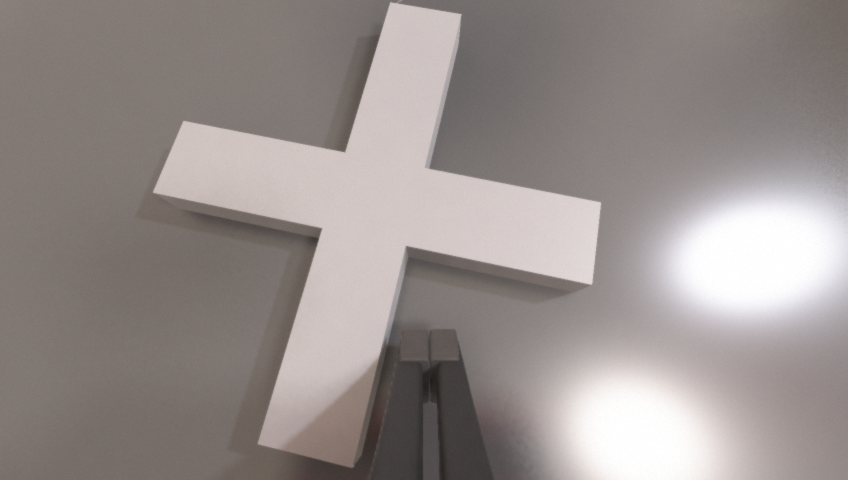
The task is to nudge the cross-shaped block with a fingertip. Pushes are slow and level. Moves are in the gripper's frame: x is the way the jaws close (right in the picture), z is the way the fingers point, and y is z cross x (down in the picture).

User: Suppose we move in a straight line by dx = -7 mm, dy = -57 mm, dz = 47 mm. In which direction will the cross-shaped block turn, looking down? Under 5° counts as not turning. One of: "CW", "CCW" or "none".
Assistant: CCW
